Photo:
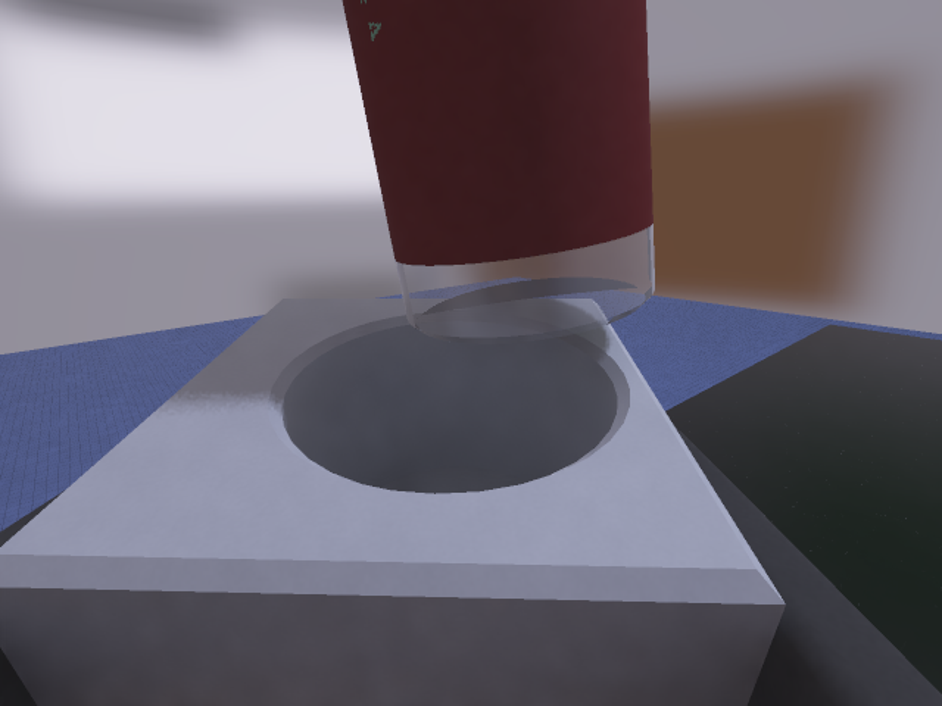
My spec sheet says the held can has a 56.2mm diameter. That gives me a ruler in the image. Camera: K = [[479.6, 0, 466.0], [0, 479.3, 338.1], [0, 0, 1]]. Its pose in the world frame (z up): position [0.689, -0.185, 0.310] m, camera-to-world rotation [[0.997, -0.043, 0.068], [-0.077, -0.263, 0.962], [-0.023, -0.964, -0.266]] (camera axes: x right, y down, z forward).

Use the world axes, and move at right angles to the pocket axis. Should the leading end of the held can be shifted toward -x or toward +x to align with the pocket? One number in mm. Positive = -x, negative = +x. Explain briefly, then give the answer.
Move to the right ≈ -16.3 mm, along [0.99, -0.13, -0.02]
Move further from the camera ≈ -21.8 mm, along [0.13, 0.98, 0.15]
x: -16.3 × 0.99 + -21.8 × 0.13 = -19.0 mm
=> 19.0
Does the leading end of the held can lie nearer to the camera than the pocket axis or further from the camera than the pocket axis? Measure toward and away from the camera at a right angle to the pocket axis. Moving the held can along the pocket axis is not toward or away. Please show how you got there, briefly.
Leading end at (527, 304), pocket at (450, 372)
Gap along the axis ≈ 6.7 mm
Pushed straight in, it lands at (525, 330)
Its miss has a component of 42.7 px further from the camera
Scale that way ≈ 1.96 px/mm
Offset = 42.7 / 1.96 = 21.8 mm
=> further
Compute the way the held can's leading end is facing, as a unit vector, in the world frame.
[0.13, 0.04, -0.99]
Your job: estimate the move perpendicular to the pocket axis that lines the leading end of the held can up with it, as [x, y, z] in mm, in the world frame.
[-19.1, -19.2, -3.0]
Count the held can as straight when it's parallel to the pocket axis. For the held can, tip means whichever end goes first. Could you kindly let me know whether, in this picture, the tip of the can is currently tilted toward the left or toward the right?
The tip is tilted toward the right.
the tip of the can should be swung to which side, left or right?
left
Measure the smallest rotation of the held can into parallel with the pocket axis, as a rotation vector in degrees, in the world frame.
[7, 8, 1]
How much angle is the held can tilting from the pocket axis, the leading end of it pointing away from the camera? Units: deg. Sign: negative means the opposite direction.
-5
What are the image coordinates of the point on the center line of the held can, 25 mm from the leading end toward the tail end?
(513, 194)
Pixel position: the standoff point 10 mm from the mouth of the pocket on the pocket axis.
(449, 326)
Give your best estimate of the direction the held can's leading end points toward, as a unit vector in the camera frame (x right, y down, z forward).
[0.15, 0.94, 0.31]
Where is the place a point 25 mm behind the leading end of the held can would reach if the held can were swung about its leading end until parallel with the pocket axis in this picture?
(531, 194)
